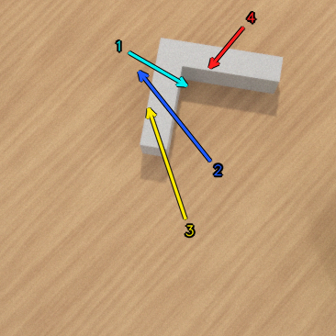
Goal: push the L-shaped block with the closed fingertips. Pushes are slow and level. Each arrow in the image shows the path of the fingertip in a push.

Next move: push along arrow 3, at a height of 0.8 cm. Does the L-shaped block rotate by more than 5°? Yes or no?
Yes
